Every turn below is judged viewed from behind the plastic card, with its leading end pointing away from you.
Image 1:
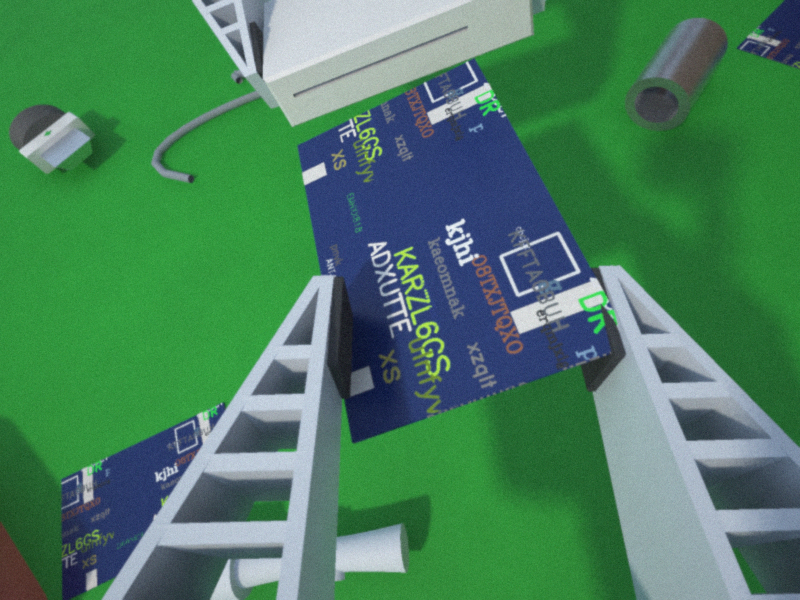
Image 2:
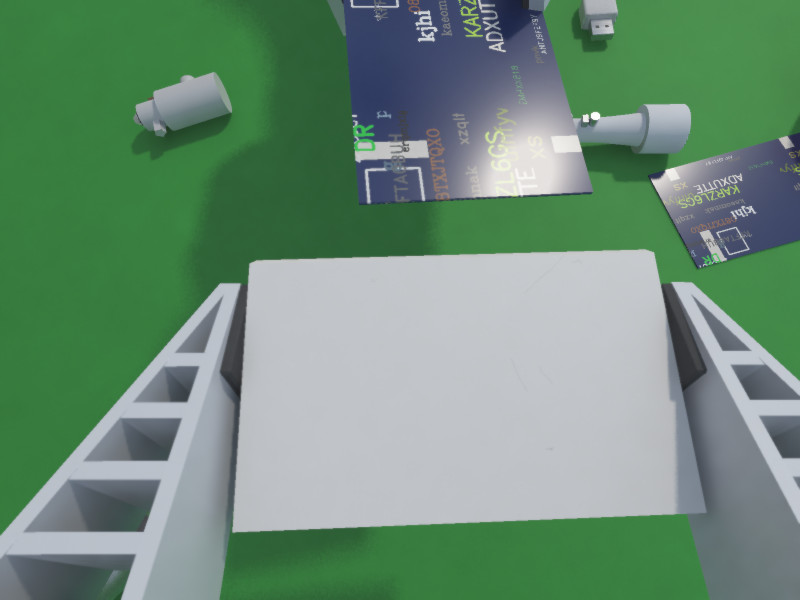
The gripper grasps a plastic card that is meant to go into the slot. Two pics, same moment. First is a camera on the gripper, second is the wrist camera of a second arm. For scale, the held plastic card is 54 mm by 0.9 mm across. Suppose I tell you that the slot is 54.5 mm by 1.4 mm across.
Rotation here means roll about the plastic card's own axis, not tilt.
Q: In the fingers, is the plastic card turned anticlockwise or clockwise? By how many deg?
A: anticlockwise, 18°
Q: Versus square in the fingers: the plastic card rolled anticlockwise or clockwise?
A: anticlockwise
